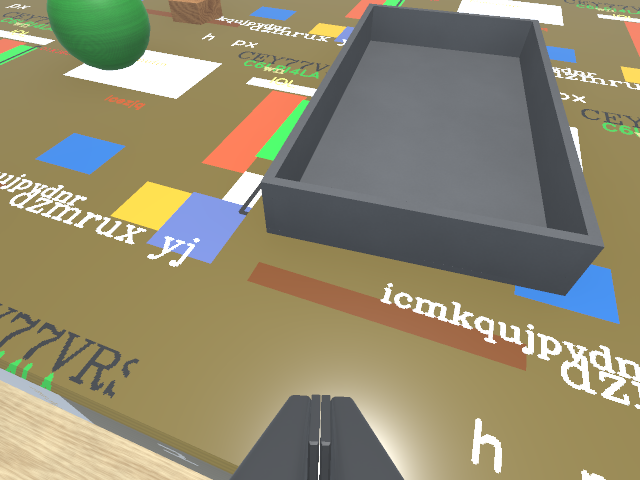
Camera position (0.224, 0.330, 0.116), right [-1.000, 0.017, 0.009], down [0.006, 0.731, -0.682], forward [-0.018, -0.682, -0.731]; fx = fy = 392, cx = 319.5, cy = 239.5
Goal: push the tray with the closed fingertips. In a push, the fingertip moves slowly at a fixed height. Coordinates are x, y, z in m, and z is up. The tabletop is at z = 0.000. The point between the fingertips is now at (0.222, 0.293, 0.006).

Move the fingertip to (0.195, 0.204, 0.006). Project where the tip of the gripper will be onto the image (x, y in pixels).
(382, 196)

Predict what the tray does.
It slides along with almost no turn.
